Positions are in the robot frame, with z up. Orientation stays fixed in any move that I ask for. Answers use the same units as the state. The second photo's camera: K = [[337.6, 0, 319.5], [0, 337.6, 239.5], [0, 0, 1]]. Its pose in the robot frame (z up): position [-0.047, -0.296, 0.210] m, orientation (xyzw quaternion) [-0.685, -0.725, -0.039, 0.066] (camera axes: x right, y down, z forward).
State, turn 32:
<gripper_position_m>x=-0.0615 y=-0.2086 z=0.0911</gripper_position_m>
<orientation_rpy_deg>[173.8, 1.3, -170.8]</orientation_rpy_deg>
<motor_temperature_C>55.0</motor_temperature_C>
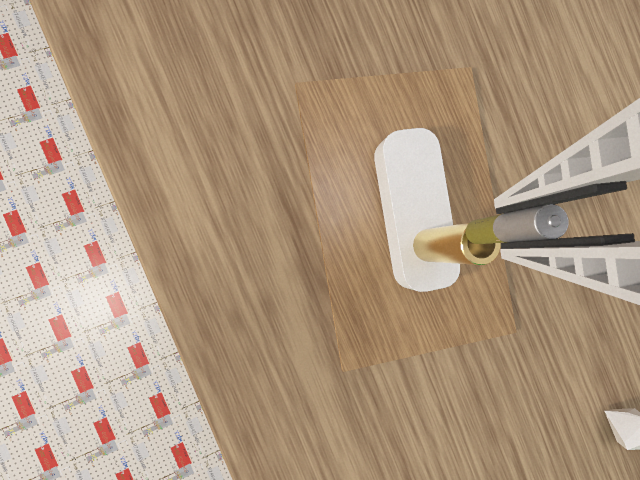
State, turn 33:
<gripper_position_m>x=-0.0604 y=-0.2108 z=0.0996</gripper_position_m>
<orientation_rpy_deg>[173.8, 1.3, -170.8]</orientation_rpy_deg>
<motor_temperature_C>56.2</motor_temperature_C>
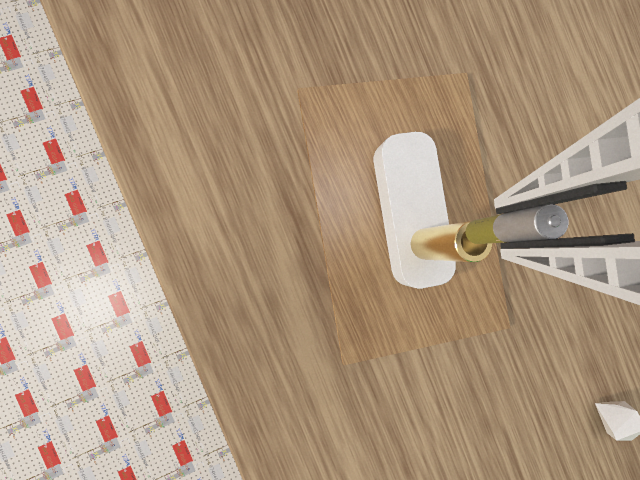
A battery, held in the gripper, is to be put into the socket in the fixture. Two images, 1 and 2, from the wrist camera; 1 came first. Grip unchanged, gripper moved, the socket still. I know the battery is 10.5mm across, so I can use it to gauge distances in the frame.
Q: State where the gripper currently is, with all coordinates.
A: x=-0.0604 y=-0.2108 z=0.0996

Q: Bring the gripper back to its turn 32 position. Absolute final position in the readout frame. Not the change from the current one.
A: x=-0.0615 y=-0.2086 z=0.0911

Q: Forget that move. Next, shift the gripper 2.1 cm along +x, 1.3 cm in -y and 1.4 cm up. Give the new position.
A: x=-0.0394 y=-0.2238 z=0.1136
